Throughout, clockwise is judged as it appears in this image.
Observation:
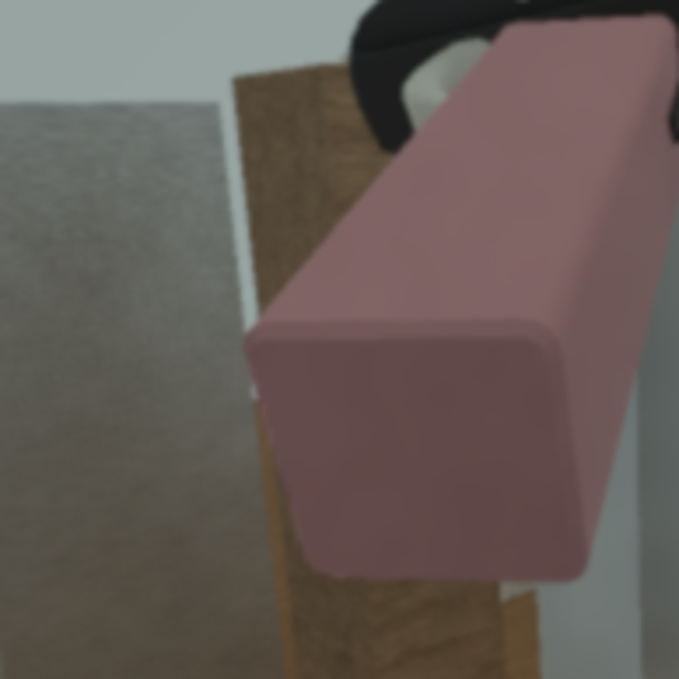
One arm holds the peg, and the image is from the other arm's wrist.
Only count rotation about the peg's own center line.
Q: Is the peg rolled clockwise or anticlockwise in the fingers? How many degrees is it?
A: 9° clockwise

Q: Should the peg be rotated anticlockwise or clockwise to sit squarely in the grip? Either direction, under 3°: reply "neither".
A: Anticlockwise
